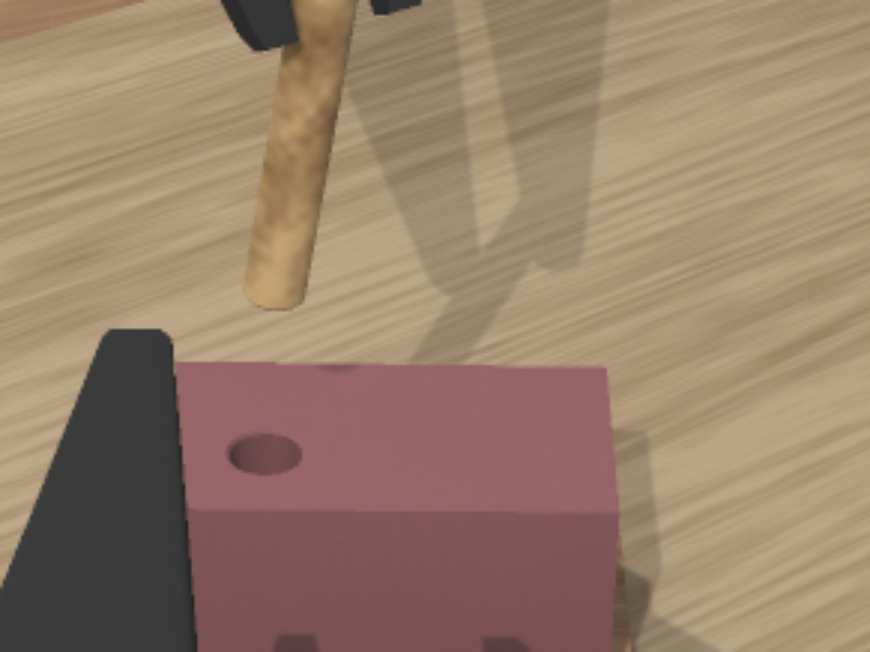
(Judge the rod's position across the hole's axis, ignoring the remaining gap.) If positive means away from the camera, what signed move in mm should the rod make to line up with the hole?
+4.5 mm

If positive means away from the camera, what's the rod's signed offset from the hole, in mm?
-4.5 mm

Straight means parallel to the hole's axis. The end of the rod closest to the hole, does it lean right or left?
It leans left.

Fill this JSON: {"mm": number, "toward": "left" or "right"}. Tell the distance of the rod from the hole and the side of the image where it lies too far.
{"mm": 0.8, "toward": "right"}
